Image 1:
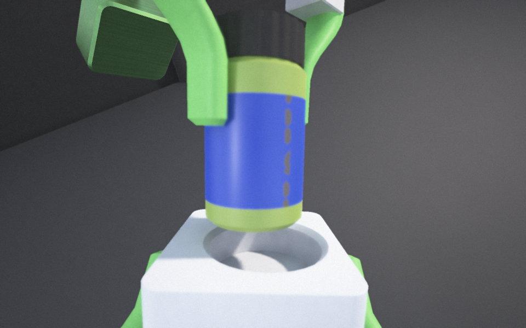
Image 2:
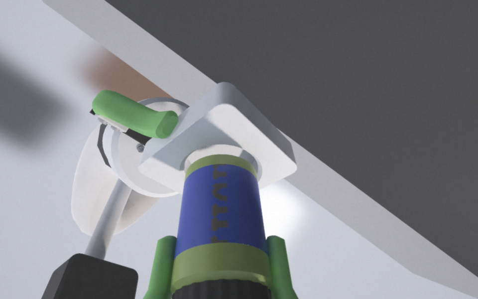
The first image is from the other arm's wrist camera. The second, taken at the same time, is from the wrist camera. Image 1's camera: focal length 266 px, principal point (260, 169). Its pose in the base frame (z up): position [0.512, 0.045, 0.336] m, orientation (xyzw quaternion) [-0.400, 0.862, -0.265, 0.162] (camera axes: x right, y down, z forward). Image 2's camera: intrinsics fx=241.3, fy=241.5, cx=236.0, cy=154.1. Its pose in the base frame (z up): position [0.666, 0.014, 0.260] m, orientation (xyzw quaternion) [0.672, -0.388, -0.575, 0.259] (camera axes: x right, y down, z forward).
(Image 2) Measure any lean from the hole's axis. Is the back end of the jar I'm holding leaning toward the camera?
Yes.
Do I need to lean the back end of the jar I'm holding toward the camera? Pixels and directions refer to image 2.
No.
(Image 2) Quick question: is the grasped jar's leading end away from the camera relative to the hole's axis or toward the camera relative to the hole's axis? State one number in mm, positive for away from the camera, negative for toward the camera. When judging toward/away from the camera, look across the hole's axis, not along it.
-6
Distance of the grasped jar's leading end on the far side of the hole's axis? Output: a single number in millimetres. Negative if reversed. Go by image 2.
-6
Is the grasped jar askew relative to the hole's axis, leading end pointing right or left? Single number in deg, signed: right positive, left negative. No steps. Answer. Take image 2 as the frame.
-1
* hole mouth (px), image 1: (265, 239)
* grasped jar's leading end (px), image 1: (253, 217)
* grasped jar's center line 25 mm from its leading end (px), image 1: (254, 148)
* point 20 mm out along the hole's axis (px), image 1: (267, 183)
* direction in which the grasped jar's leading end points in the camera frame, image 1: [-0.01, 0.99, 0.12]
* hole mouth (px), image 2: (221, 173)
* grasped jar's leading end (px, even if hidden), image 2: (221, 176)
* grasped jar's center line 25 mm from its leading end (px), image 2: (221, 223)
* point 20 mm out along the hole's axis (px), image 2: (220, 207)
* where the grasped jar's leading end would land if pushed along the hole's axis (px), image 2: (221, 166)
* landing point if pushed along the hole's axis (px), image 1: (253, 234)
